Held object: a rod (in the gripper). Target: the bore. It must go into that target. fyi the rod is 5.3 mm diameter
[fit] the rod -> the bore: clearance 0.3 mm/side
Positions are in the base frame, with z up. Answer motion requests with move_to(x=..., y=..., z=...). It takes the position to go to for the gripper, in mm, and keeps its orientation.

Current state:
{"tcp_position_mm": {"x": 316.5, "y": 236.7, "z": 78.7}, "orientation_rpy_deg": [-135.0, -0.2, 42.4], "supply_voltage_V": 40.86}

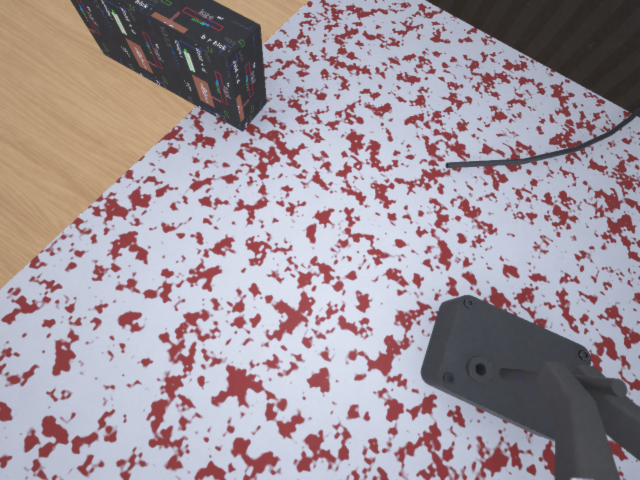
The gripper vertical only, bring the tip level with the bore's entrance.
move_to(x=316.5, y=236.7, z=63.0)
